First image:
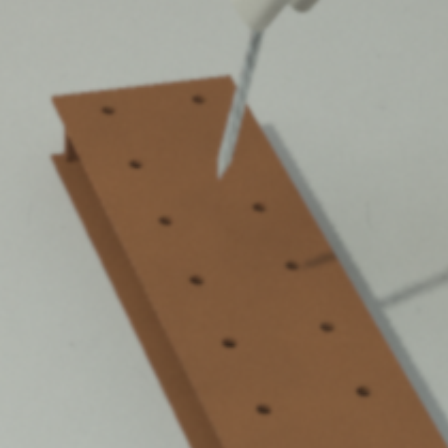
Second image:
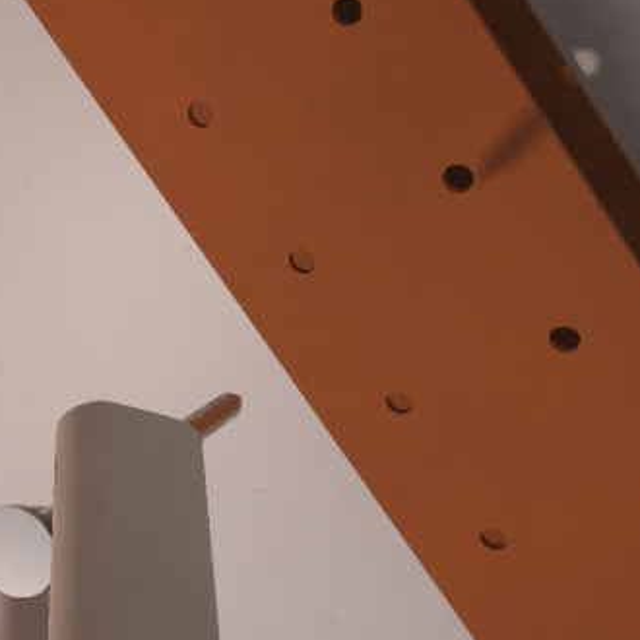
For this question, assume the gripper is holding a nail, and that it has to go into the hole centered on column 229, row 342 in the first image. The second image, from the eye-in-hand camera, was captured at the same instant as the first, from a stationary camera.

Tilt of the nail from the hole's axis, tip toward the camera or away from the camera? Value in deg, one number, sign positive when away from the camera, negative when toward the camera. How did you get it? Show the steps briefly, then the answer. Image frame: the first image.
If it were straight, the nail would be seen about 54° from end-on
It's seen about 73° from end-on
Its tail end leans 73 - 54 = 19° away from the camera, so its tip points toward the camera
=> -19
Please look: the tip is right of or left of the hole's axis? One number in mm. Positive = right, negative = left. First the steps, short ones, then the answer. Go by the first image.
Tip at (219, 177), hole at (229, 342)
Gap along the axis ≈ 36.4 mm
Pushed straight in, it lands at (212, 288)
Its miss has a component of 20.5 px left
Scale that way ≈ 3.77 px/mm
Offset = 20.5 / 3.77 = 5.4 mm
=> -5.4
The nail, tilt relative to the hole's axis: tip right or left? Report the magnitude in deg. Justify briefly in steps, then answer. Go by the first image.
Tip at (219, 177)
30 mm back along its center line: (248, 68)
If it were straight, that would be at (226, 80)
The difference has a component of 21.1 px right
At about 3.97 px/mm, that's 21.1 / 3.97 = 5.3 mm
Its tail end leans asin(5.3 / 30) = 10° that way, so its tip points left
=> 10 deg left
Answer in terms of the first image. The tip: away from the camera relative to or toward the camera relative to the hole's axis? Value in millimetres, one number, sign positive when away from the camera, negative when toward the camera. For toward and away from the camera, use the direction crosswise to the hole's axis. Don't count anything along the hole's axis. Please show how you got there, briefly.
The first image: tip at (219, 177), hole at (229, 342)
The second image: tip at (240, 397), hole at (399, 403)
Let g be the gap along the axis, d the offset away from the first image's camera, and s the offset to the right in the first image
s ≈ -5.4 mm
In the first image it looks 42.6 mm out along the axis: 0.77 g + 0.63 d = 42.6
In the second image it looks 8.7 mm out along the axis: 0.59 g - 0.66 d - 0.47 s = 8.7
Solving: g = 36.4 mm, d = 23.2 mm
=> 23.2
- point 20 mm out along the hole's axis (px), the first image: (233, 283)
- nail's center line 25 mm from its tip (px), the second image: (172, 443)
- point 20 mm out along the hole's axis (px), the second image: (360, 474)
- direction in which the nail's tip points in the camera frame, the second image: [0.43, -0.15, 0.89]
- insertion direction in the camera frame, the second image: [0.50, -0.47, 0.73]
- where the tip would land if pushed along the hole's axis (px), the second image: (333, 275)
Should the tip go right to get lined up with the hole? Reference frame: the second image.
yes
